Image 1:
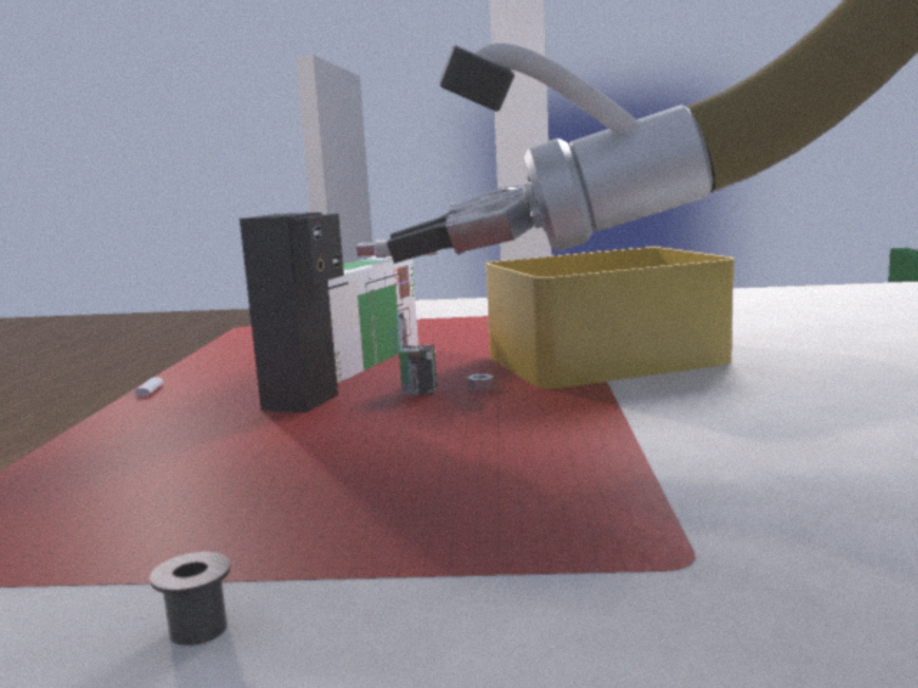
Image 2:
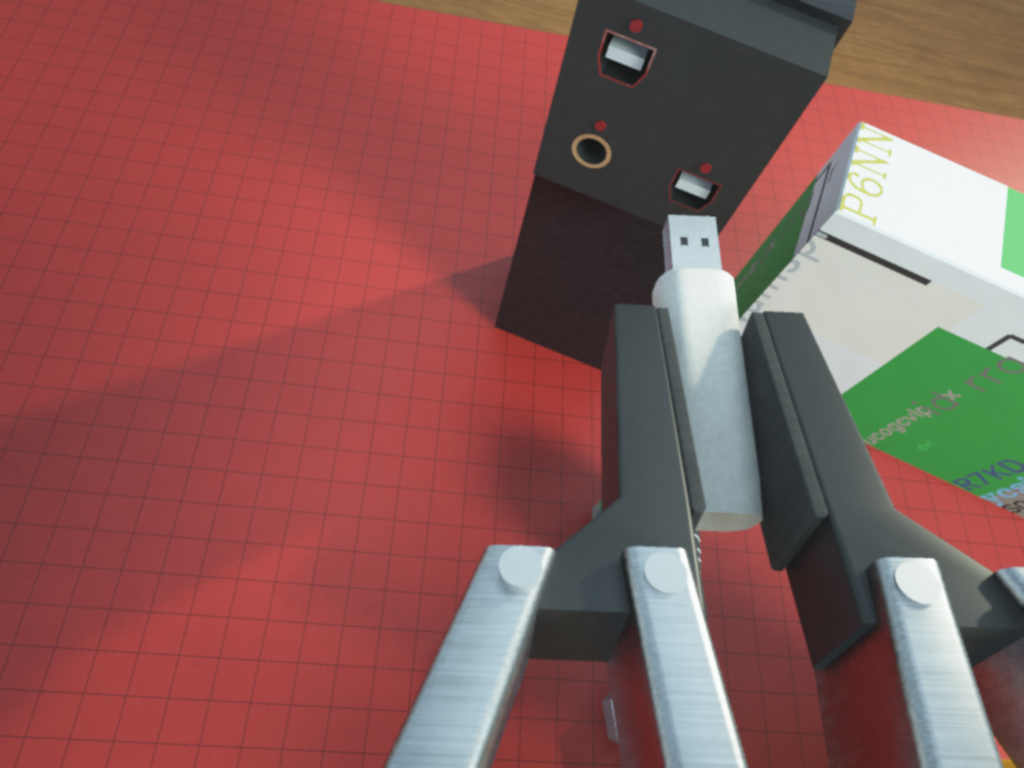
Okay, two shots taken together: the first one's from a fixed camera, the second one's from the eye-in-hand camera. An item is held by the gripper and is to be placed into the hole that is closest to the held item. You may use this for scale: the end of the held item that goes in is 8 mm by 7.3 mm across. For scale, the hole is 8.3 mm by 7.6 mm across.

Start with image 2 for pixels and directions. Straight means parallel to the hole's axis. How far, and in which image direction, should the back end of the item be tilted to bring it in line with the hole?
18° to the left
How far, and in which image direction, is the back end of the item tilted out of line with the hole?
18° to the right
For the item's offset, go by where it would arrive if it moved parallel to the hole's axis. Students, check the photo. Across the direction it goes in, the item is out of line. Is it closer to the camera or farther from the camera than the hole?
Closer
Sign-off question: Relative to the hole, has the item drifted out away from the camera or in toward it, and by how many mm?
In toward the camera, 7.0 mm
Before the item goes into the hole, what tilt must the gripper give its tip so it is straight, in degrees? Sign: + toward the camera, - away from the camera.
-4°
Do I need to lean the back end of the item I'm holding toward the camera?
Yes.
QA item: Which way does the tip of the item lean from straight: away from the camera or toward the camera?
The tip leans 4° toward the camera.
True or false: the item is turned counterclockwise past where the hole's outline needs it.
True
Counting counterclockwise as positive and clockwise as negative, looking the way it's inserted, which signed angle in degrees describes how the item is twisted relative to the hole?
7°
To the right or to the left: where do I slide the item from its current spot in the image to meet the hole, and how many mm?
To the left, 1.1 mm
